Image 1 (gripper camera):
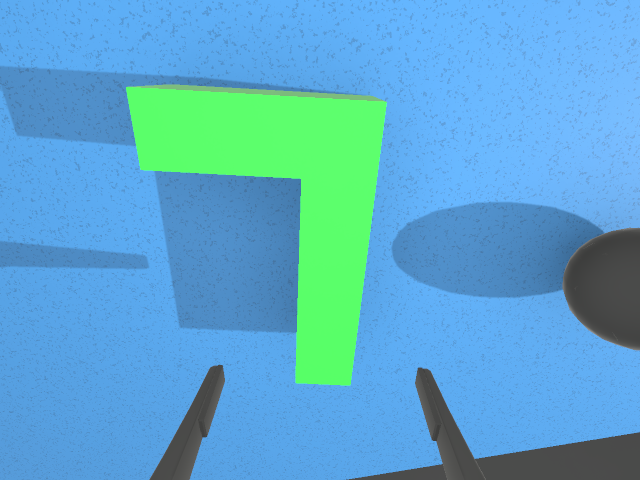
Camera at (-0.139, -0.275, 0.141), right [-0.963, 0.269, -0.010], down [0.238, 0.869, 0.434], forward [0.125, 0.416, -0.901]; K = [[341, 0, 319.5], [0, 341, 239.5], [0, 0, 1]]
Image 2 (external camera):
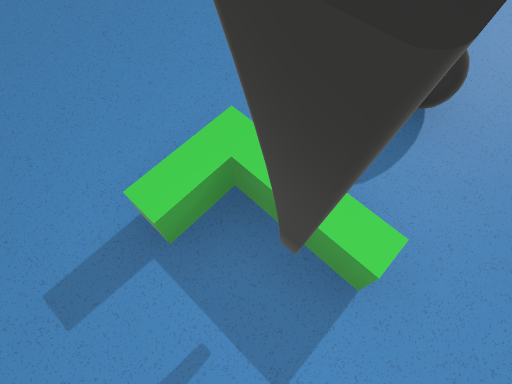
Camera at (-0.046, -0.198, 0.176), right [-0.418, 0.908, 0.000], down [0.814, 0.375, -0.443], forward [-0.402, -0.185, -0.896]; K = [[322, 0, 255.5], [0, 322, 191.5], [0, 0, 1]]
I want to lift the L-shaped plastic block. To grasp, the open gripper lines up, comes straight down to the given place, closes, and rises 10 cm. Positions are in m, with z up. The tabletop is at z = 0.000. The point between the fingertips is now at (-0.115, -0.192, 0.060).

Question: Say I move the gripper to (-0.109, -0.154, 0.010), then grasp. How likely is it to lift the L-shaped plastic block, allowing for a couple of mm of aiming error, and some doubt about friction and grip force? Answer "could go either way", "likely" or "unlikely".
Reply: could go either way

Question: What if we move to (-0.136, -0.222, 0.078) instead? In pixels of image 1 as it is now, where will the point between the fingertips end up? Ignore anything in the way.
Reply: (371, 325)

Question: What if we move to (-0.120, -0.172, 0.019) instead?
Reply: (343, 329)
